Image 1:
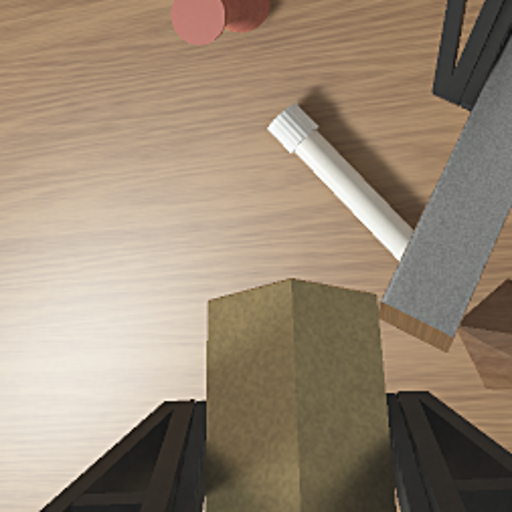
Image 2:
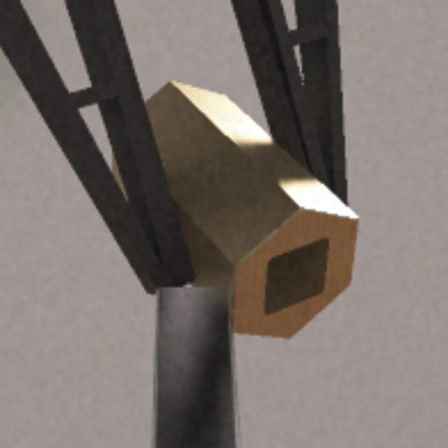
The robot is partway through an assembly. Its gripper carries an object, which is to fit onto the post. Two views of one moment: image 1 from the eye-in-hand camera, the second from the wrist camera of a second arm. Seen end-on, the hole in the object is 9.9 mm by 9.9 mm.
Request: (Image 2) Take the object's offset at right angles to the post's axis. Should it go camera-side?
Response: No.
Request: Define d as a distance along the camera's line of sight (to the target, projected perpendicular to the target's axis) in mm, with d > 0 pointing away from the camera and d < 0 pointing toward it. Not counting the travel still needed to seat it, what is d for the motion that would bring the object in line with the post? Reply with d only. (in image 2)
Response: 1.3
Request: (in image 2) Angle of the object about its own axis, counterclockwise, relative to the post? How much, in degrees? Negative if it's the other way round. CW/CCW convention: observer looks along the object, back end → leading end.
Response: 0
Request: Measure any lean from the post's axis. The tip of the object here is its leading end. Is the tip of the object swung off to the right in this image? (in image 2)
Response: Yes.
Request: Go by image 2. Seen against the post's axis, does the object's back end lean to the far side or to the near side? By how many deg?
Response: 12° to the near side
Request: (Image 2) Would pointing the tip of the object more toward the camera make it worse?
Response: No
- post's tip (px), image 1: (414, 327)
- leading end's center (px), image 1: (292, 313)
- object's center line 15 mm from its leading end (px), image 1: (297, 442)
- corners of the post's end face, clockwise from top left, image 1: (380, 300), (454, 337), (447, 353), (377, 318)
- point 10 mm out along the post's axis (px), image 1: (379, 404)
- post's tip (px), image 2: (194, 318)
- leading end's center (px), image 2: (296, 276)
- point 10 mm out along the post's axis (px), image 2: (193, 274)
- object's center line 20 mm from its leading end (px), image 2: (217, 194)
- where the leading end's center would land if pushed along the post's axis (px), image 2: (300, 301)
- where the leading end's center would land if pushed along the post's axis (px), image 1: (313, 272)
